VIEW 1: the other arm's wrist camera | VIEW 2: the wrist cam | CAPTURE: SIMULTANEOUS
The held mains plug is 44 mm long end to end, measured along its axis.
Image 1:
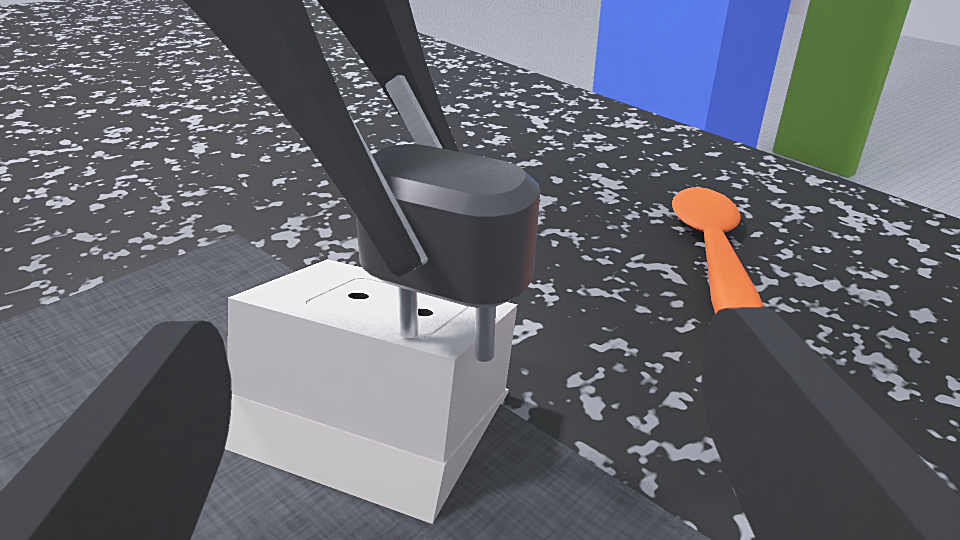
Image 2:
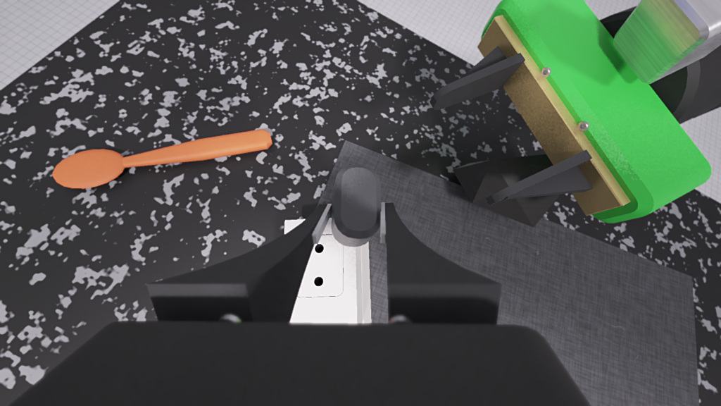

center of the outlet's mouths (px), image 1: (389, 303)
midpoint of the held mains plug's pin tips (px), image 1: (445, 345)
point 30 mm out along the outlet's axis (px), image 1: (399, 191)
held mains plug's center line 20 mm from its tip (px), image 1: (445, 271)
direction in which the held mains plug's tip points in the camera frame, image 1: [-0.02, 0.85, 0.53]
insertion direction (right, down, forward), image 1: [-0.11, 0.95, 0.29]
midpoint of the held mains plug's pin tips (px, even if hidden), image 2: (348, 223)
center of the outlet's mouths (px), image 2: (319, 264)
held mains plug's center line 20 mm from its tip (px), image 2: (352, 213)
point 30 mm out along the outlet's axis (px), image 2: (303, 257)
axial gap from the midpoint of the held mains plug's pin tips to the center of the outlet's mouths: 0.8 mm
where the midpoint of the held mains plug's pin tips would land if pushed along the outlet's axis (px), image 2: (348, 223)
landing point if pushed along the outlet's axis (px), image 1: (445, 348)
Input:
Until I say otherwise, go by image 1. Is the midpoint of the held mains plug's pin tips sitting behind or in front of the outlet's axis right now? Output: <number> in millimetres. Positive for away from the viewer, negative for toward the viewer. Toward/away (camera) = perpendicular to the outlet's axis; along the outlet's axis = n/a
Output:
-26.0
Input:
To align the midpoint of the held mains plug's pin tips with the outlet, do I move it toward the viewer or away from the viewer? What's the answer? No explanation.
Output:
away
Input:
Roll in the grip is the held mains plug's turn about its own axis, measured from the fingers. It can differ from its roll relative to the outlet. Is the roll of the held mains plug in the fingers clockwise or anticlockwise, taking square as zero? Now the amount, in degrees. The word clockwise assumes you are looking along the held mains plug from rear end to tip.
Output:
0°
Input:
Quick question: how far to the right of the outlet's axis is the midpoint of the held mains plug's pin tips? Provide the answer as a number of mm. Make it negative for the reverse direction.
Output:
14.4
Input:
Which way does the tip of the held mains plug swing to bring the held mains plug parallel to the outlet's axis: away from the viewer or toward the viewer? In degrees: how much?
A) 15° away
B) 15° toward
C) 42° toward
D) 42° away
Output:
B
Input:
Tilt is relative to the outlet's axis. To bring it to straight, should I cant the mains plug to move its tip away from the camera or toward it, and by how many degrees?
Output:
Tip toward the camera, 15°
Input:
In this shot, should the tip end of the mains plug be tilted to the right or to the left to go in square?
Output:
It should be tilted to the left.
